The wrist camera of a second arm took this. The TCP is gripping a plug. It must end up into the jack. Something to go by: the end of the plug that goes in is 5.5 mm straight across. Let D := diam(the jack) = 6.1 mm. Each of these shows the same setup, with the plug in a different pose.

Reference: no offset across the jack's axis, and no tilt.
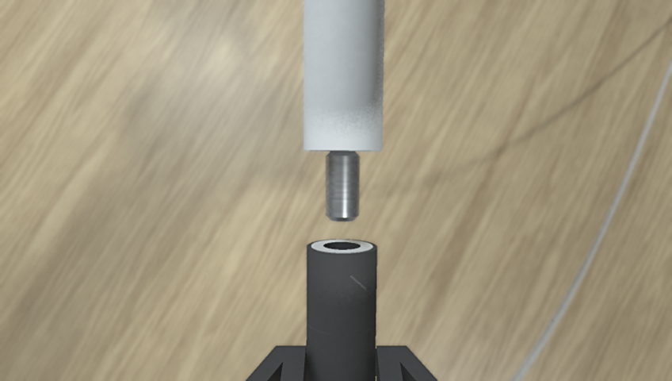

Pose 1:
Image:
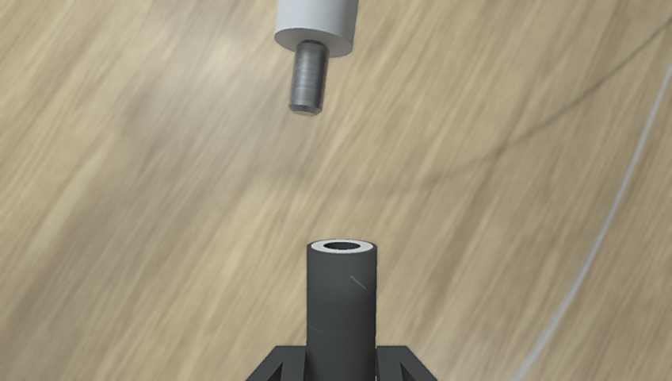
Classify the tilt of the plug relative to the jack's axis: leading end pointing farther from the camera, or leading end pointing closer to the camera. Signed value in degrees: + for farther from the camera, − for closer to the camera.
-4

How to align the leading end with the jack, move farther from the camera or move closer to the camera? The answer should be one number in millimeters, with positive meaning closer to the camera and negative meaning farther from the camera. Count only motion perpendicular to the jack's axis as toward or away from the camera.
1

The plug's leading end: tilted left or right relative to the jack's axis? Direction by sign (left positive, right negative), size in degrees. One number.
7
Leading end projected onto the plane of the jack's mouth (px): (304, 245)
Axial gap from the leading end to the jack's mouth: 21 mm
